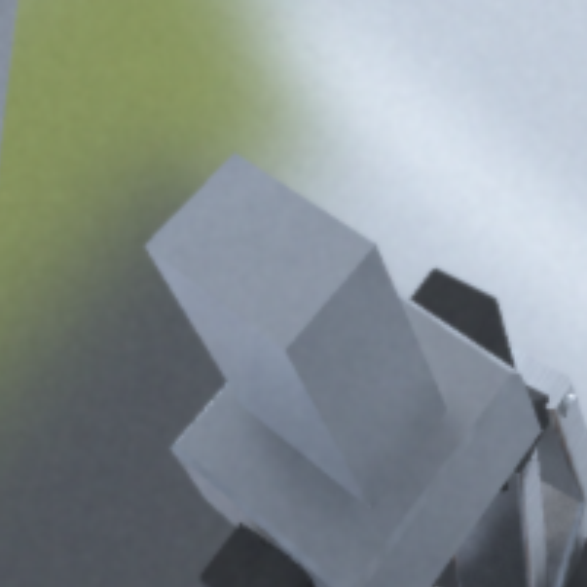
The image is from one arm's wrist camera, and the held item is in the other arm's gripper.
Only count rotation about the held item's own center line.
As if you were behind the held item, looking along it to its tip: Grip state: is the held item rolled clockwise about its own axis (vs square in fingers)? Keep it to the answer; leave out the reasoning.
No
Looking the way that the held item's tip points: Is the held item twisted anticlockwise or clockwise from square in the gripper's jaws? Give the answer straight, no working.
Anticlockwise
